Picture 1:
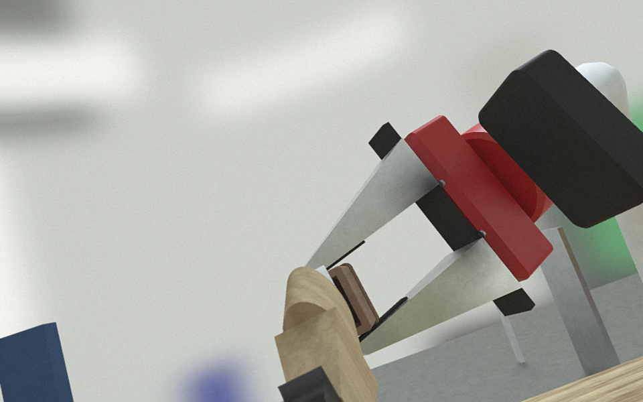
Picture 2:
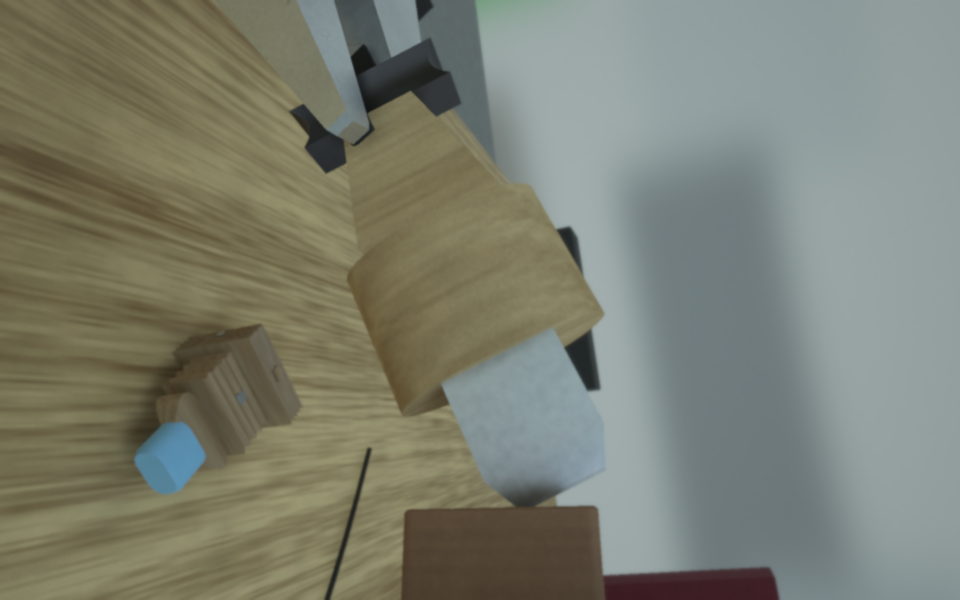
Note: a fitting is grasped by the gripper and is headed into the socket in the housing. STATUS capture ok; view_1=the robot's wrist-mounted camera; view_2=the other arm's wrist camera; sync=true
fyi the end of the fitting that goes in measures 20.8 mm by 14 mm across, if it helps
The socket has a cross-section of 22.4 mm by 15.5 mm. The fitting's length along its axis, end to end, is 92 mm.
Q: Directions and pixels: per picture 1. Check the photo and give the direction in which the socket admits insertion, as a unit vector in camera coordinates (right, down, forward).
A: [0.19, 0.15, 0.97]
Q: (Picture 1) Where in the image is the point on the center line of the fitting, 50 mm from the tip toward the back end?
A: (326, 356)
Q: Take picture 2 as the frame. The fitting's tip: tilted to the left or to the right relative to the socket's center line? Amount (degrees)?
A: Right, 24 deg
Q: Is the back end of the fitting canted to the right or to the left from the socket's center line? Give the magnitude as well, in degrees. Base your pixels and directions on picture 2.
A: Left, 24 deg
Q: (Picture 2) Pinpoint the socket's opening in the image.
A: (507, 512)
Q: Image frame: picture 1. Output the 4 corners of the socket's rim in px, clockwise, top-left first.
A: (304, 292), (336, 275), (361, 324), (328, 342)
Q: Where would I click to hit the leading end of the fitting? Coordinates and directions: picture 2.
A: (564, 489)
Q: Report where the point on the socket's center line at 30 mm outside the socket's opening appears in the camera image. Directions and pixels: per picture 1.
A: (317, 317)
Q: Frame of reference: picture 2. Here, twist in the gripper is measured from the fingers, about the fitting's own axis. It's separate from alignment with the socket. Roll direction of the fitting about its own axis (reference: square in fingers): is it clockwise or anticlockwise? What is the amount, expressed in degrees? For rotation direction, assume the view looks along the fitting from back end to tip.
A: Anticlockwise, 21 deg
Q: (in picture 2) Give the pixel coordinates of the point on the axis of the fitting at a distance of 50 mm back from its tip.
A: (443, 243)
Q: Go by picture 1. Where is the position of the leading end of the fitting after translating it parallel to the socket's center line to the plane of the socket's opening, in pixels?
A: (321, 288)
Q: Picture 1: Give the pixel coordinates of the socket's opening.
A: (332, 308)
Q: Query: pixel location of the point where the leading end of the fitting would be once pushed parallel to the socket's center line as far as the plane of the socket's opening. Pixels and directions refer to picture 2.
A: (565, 511)
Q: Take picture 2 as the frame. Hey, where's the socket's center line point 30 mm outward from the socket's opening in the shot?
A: (503, 337)
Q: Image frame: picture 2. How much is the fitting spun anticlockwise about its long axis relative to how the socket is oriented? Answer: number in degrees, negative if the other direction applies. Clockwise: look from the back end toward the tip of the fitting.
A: -2
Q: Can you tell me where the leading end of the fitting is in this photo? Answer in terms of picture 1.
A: (319, 288)
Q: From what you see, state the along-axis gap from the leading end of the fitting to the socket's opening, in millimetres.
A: 3 mm
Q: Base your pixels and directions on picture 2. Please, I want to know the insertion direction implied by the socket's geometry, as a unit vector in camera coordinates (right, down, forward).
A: [0.01, 0.93, -0.38]
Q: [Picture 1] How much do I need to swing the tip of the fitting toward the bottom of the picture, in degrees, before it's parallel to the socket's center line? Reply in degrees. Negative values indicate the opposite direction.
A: 20
